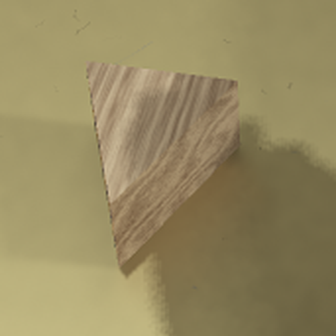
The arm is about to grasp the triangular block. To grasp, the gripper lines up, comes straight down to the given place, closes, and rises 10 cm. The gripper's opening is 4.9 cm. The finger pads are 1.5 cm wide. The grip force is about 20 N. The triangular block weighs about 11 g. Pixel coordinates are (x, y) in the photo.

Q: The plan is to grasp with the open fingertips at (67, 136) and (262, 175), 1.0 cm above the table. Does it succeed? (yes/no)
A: yes
